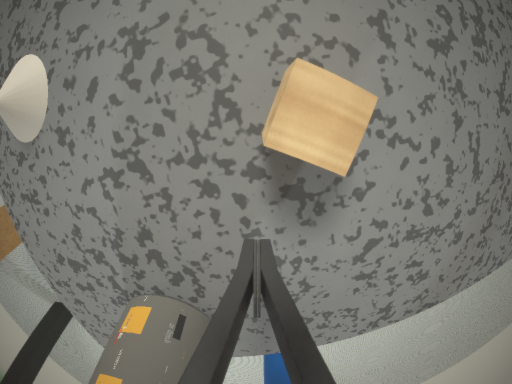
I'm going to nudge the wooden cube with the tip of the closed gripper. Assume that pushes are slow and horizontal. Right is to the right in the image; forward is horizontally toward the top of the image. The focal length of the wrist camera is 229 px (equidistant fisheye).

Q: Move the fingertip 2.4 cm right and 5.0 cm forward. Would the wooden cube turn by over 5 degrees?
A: Yes

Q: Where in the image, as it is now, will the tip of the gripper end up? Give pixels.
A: (321, 140)

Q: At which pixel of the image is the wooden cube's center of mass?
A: (313, 116)

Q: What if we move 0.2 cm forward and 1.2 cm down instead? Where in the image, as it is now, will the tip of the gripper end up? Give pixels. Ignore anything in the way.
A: (257, 234)

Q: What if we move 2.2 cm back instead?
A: (256, 286)

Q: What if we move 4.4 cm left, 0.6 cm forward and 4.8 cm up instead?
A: (117, 317)
